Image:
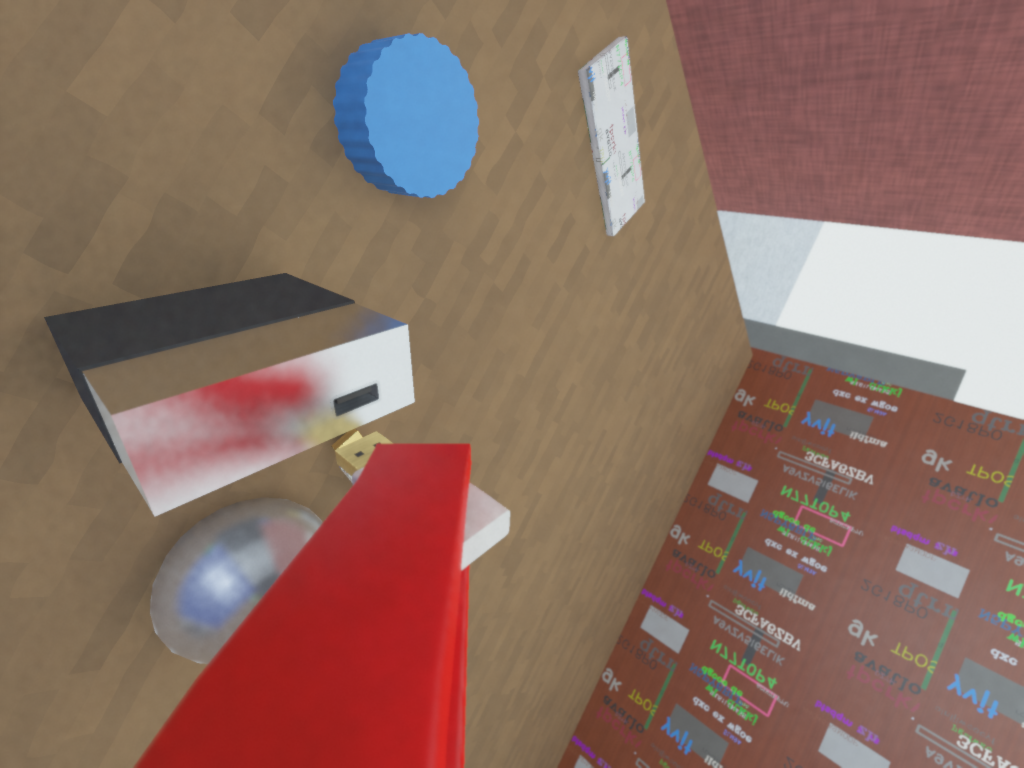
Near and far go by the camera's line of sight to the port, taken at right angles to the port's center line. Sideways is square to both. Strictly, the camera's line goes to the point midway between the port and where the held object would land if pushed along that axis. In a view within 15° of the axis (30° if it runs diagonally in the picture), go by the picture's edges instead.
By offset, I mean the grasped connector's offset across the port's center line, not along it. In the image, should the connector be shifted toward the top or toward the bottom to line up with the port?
Toward the top

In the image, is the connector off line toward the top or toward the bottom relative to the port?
Toward the bottom

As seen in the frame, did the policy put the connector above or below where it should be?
Below

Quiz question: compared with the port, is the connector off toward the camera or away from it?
Away from it

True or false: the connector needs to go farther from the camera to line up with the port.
False
